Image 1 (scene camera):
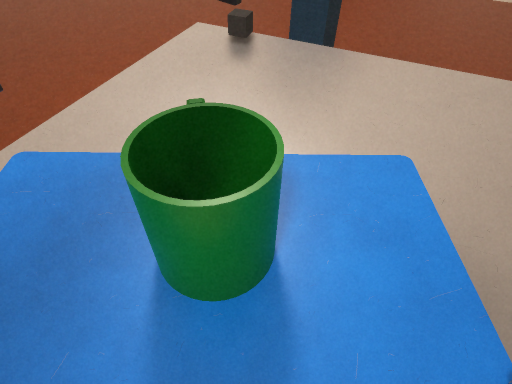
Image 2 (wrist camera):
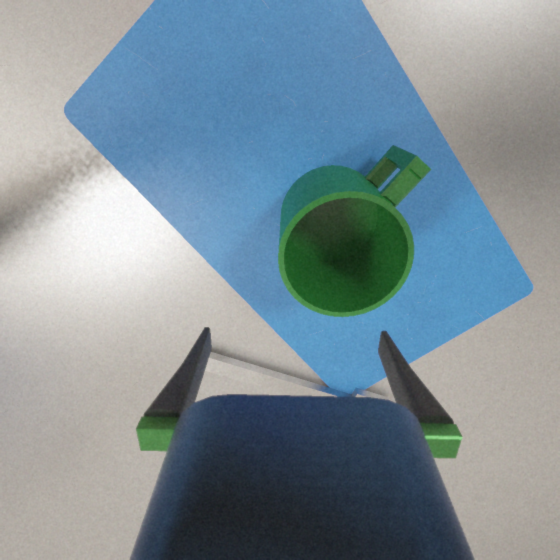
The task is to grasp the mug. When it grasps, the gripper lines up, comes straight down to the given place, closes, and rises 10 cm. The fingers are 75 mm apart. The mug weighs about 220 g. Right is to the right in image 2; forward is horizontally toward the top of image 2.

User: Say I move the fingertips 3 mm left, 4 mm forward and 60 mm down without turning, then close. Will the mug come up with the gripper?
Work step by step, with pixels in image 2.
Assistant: Open fingertips: (223, 273) and (352, 275)
Their height above the table: 93 mm
Way in: clear.
Between the pads: nothing. They close 6 mm short of it.
Answer: No
